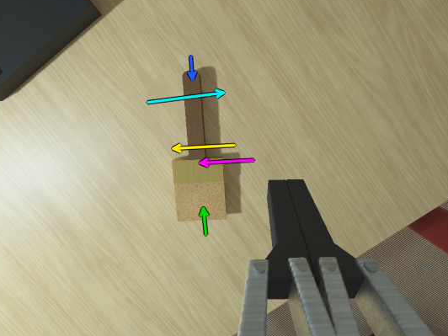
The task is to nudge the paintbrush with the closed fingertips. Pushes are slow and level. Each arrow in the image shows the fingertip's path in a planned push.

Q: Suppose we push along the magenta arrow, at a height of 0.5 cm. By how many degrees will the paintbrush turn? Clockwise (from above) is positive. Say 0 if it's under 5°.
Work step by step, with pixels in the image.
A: The push goes from (253, 160) to (200, 162).
In the image, it goes mostly left.
The center of mass is at (198, 163).
The push's line passes through the center of mass.
Pushing left, through the center of mass, slides it with almost no turn.
Answer: 0
